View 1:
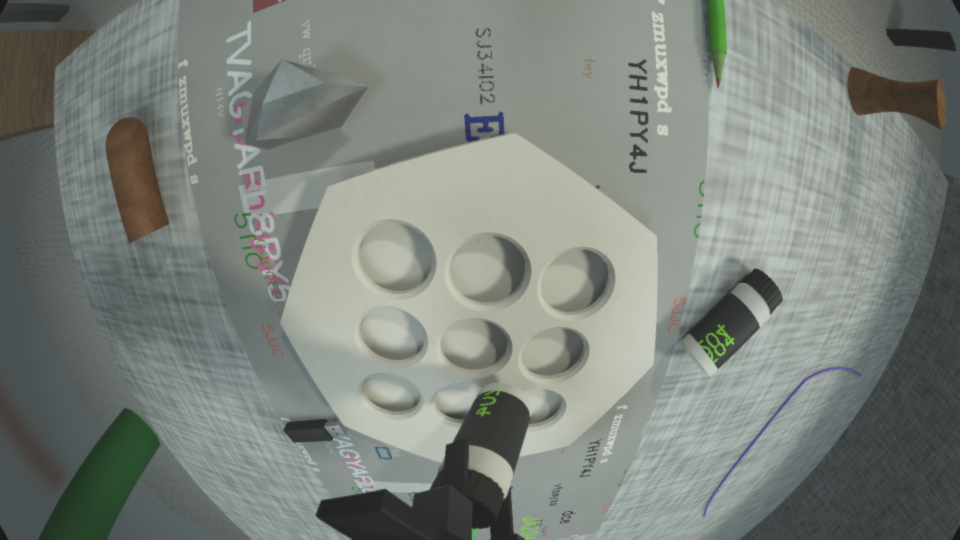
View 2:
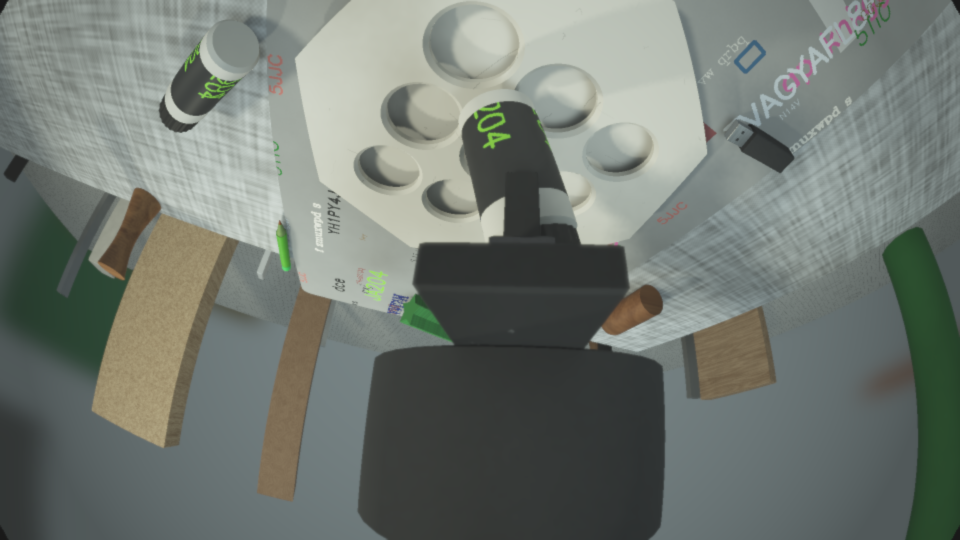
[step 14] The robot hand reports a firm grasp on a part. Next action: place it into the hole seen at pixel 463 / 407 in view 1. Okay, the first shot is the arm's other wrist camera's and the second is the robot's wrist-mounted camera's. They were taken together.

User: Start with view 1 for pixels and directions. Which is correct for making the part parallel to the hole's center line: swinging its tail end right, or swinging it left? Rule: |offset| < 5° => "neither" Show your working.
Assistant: Leading end at (504, 402)
50 mm back along its center line: (474, 476)
If it were straight, that would be at (514, 484)
The difference has a component of 39.3 px left
At about 2.4 px/mm, that's 39.3 / 2.4 = 16.4 mm
Its tail end leans asin(16.4 / 50) = 19° that way, so its leading end points right
So: right
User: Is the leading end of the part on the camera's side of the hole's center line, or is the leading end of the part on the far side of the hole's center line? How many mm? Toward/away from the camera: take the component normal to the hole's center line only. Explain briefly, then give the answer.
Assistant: View 1: leading end at (504, 402), hole at (463, 407)
View 2: leading end at (495, 113), hole at (558, 103)
Let g be the gap along the axis, d the offset away from view 1's camera, and s the offset to the right in view 1
s ≈ 22.6 mm
In view 1 it looks -2.3 mm out along the axis: 0.73 g + 0.68 d - 0.05 s = -2.3
In view 2 it looks 0.3 mm out along the axis: 0.54 g - 0.65 d - 0.53 s = 0.3
Solving: g = 9.0 mm, d = -11.4 mm
So: camera's side, 11.4 mm
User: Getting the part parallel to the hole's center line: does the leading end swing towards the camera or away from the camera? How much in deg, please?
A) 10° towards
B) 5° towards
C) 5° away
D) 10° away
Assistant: B
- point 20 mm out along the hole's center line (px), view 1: (463, 434)
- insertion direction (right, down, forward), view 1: [-0.03, -0.41, 0.91]
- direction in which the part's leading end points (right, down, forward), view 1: [0.30, -0.32, 0.90]
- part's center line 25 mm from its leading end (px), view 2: (511, 163)
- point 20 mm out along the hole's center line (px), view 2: (562, 132)
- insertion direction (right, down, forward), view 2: [0.08, -0.87, 0.48]
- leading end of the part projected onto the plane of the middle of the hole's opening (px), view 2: (496, 101)
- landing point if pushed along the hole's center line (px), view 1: (503, 391)
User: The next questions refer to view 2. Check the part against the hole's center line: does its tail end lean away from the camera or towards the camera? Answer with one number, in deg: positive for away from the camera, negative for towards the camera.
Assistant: +14
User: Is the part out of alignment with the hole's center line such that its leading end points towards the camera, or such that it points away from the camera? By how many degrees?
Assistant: towards, 14°
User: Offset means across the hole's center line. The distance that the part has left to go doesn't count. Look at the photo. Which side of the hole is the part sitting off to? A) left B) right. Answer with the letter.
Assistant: A
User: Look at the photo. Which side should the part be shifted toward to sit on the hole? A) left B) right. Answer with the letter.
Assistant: B
